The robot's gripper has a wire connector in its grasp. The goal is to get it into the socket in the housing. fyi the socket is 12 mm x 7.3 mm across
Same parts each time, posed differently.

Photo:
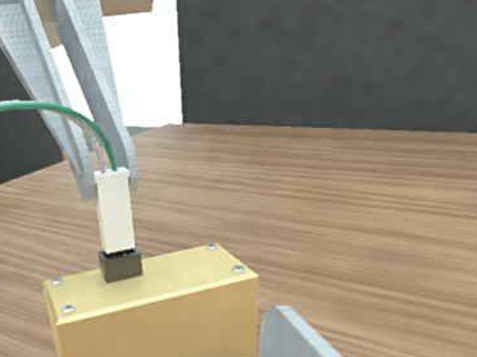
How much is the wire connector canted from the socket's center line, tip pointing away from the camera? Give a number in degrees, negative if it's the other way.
0

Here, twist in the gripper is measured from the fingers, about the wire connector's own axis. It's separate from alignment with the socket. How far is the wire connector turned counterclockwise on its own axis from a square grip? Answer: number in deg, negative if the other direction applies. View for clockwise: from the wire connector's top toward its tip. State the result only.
0

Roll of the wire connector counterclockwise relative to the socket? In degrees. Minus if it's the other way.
0

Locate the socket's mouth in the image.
(119, 252)

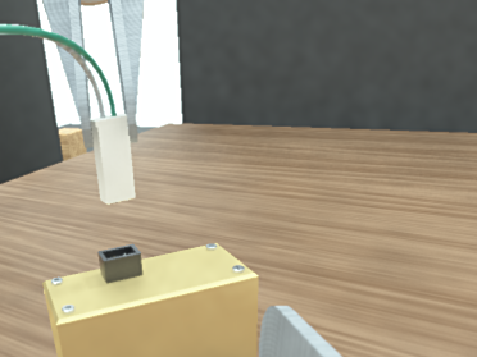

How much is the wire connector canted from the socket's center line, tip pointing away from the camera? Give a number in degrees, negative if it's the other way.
0

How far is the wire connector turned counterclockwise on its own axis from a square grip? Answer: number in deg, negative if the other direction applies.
22

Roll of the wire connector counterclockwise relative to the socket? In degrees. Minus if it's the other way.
9

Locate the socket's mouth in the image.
(119, 252)

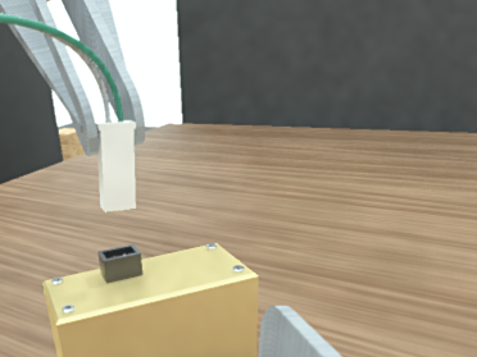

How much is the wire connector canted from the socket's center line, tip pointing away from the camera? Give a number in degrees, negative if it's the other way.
-3

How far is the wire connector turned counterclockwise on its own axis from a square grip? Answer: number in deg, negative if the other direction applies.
0

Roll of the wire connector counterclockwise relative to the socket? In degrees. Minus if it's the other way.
0

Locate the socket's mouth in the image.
(119, 252)

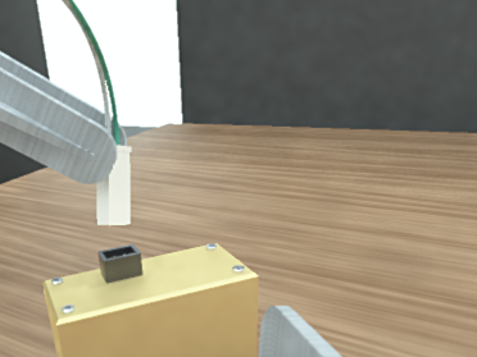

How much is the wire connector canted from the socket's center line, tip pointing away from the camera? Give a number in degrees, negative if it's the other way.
-19

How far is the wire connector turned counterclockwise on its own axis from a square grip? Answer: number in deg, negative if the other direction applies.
-32

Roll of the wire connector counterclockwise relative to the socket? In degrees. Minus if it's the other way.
30

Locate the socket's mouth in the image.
(119, 252)

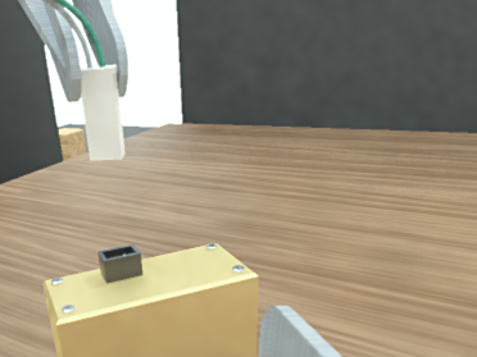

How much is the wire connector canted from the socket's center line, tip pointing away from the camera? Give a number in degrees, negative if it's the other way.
2

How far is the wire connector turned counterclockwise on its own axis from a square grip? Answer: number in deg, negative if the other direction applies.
-26

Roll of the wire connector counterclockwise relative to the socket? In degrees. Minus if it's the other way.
-26

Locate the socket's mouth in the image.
(119, 252)

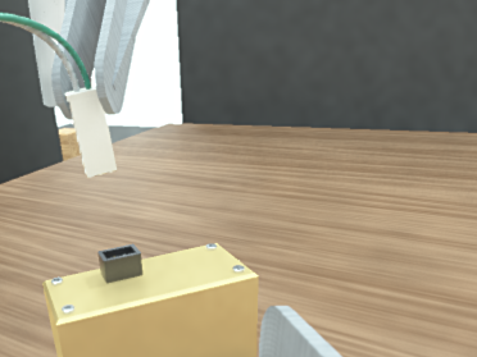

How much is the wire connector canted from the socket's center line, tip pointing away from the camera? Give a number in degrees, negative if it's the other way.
3

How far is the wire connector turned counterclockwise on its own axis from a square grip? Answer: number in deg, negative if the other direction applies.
28

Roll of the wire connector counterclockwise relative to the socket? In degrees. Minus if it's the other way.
-4

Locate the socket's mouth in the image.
(119, 252)

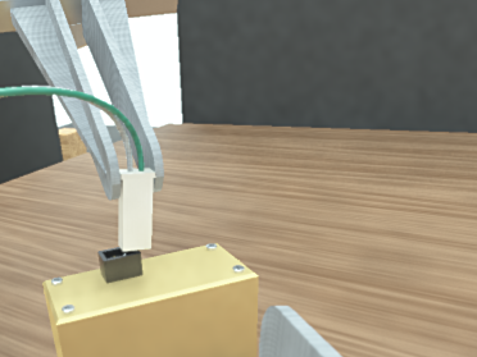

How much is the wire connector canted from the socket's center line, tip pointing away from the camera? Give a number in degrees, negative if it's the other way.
-2

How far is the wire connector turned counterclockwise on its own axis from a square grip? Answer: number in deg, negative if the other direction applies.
0

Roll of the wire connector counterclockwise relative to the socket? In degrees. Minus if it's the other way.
-2

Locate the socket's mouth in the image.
(119, 252)

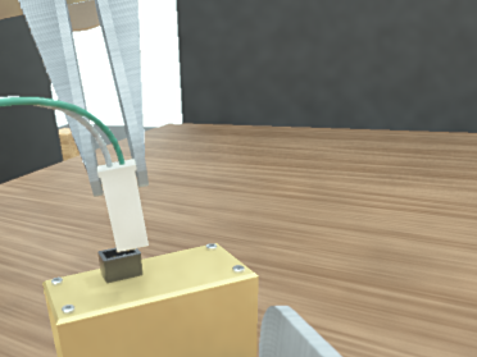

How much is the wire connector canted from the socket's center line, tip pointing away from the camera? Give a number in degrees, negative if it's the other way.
1

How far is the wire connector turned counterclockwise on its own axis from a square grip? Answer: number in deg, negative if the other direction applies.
-2

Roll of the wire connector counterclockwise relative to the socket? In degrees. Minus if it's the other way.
-14

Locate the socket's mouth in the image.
(119, 252)
